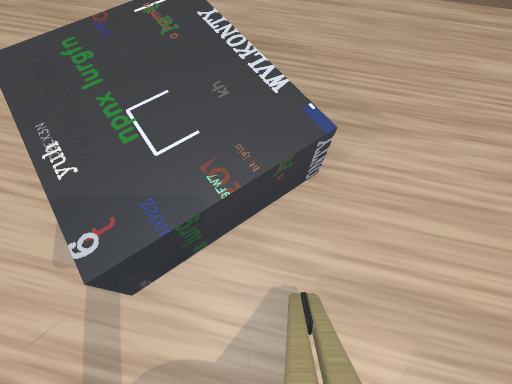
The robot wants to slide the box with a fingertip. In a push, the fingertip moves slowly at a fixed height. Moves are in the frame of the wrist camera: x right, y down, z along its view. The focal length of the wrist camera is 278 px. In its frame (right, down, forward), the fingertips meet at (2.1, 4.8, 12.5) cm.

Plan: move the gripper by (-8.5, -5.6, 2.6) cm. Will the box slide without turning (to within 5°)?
No.

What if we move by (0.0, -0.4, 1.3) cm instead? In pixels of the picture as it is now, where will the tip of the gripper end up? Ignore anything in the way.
(298, 279)
